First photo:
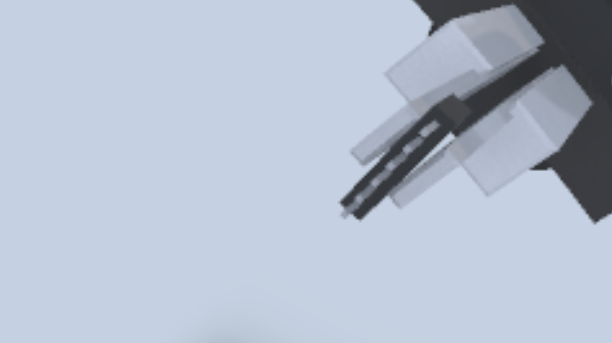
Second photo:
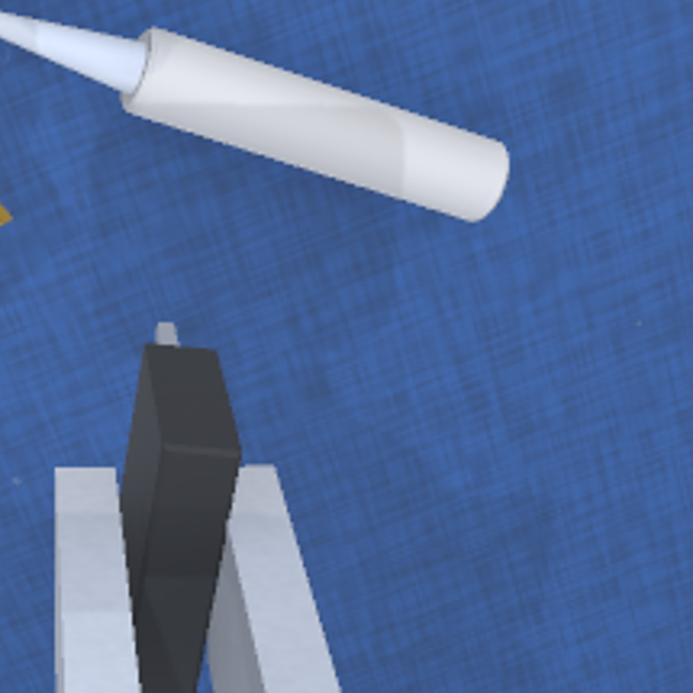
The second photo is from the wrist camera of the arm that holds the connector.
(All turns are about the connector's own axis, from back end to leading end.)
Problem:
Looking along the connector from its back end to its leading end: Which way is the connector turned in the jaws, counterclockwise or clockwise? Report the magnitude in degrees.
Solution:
7° clockwise
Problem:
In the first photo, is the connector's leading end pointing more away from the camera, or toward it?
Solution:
Toward
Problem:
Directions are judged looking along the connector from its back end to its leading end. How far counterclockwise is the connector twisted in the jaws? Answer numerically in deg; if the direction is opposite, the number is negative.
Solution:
-7
